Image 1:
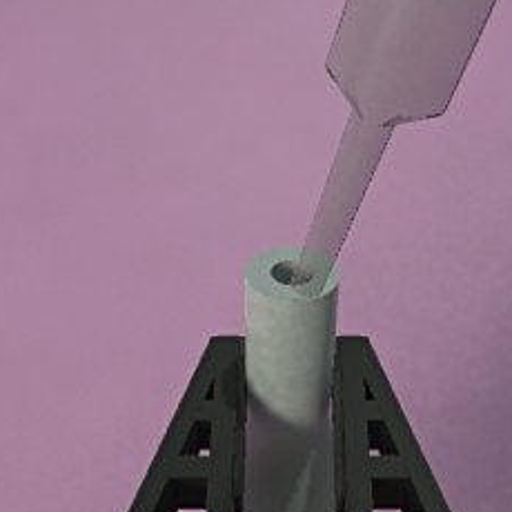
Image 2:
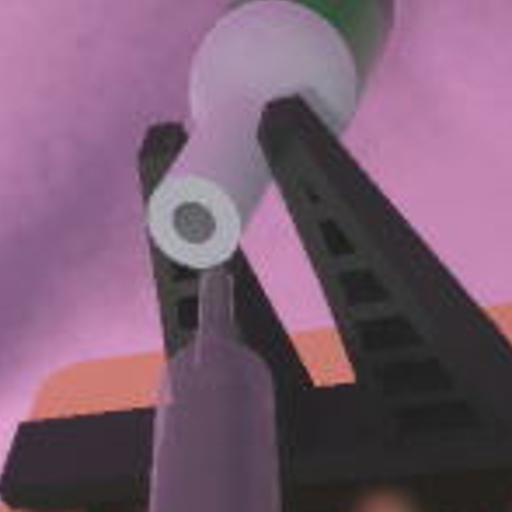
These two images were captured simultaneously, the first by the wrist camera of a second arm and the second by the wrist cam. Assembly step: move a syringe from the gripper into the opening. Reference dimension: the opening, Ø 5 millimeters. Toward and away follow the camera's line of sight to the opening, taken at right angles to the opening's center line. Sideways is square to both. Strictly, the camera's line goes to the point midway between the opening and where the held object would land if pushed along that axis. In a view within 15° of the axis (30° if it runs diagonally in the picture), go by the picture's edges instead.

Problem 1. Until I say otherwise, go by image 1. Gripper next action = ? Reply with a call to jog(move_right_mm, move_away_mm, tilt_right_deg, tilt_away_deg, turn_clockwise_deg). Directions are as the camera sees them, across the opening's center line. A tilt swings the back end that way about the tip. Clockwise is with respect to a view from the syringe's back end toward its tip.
jog(-1.5, 5.9, -16, 2, 0)
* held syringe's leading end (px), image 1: (306, 287)
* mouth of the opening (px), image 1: (292, 272)
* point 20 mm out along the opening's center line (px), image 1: (297, 100)
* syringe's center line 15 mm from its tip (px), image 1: (354, 164)
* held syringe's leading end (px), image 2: (216, 280)
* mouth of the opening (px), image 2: (193, 222)
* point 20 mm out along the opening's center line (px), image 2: (137, 315)
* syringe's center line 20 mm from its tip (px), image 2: (215, 373)
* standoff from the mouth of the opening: 2.3 mm
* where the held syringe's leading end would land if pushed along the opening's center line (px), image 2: (221, 269)
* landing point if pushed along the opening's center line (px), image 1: (305, 304)
